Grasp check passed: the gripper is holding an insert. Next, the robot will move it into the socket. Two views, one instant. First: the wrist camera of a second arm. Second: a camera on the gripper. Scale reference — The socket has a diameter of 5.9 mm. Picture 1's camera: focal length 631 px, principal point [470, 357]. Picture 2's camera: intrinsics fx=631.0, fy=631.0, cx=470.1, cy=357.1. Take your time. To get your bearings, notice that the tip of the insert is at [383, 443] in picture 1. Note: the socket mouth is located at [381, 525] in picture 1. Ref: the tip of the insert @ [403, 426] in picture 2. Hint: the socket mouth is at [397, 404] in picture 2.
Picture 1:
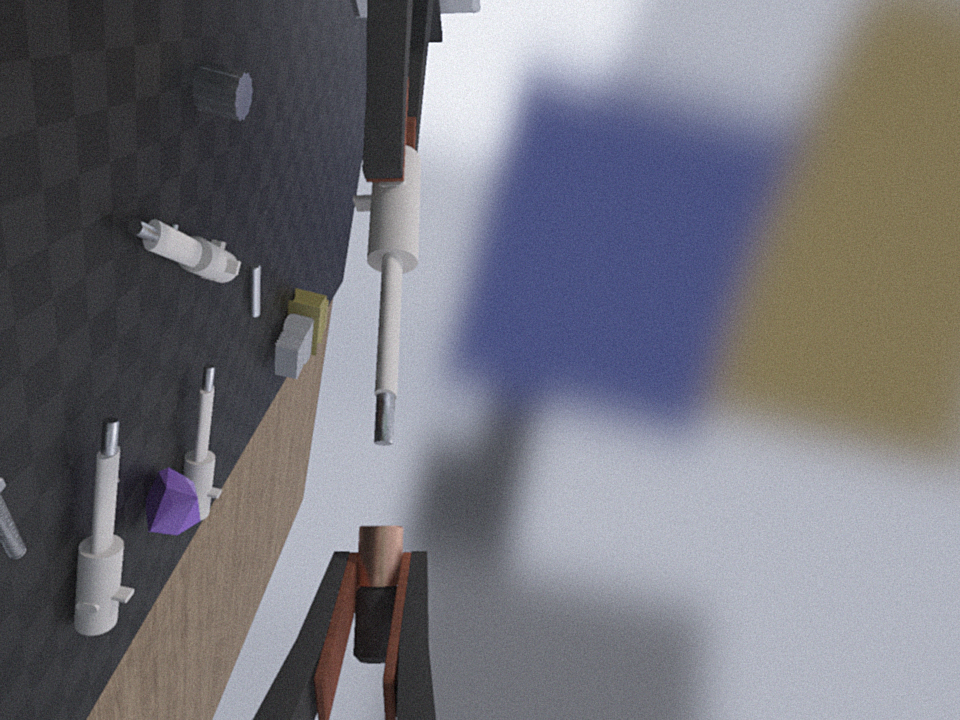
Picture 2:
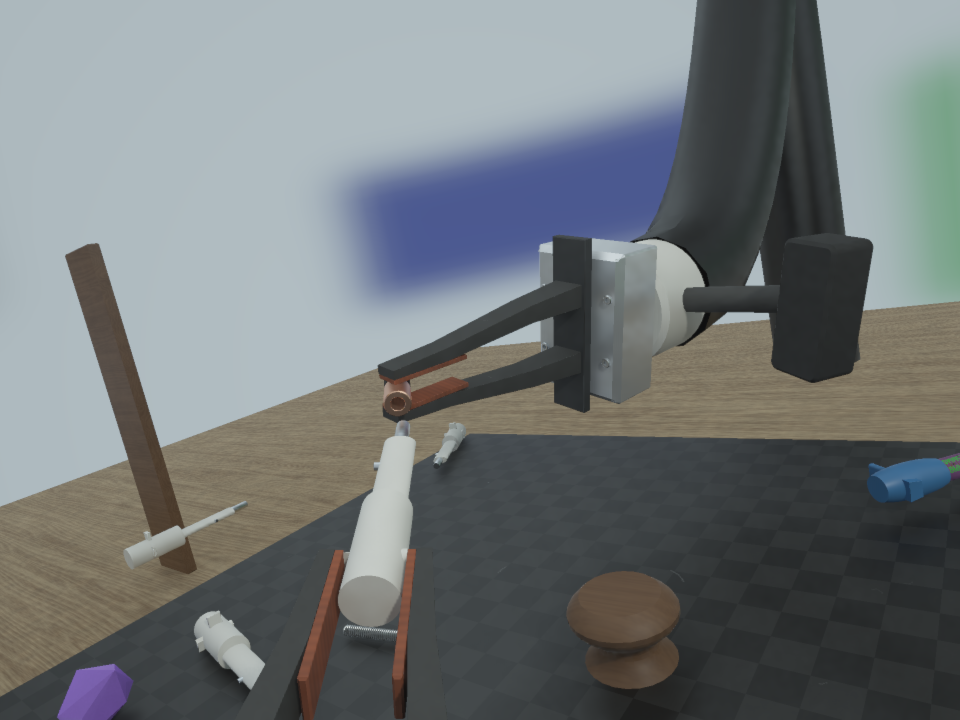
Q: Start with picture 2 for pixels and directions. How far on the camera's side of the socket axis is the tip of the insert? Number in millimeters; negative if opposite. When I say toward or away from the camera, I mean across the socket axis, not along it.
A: 0.1
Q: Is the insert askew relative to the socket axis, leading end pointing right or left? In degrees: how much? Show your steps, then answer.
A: Leading end at [403, 426]
50 mm back along its center line: [389, 502]
If it were straight, that would be at [406, 500]
The difference has a component of 17.8 px left
At about 3.41 px/mm, that's 17.8 / 3.41 = 5.2 mm
Its rear end leans asin(5.2 / 50) = 6° that way, so its leading end points right
Final answer: right, 6°
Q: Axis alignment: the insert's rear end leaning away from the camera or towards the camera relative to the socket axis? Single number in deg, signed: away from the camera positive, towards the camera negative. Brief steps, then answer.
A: If it were straight, the insert would be seen about 26° from end-on
It's seen about 27° from end-on
Its rear end leans 27 - 26 = 1° away from the camera, so its leading end points towards the camera
Final answer: 1
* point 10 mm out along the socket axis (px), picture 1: [382, 486]
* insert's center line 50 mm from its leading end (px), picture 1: [391, 275]
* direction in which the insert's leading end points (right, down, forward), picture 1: [0.00, 0.93, -0.37]
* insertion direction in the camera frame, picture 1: [0.00, 0.96, -0.27]
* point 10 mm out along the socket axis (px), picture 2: [397, 414]
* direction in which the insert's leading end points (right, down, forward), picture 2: [-0.01, -0.35, 0.94]
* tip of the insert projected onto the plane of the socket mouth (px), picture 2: [402, 403]
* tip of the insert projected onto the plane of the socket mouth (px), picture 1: [380, 525]
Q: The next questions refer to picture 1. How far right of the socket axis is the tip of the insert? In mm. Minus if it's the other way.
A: -0.3
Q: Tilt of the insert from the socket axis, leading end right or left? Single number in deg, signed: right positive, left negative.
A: -1
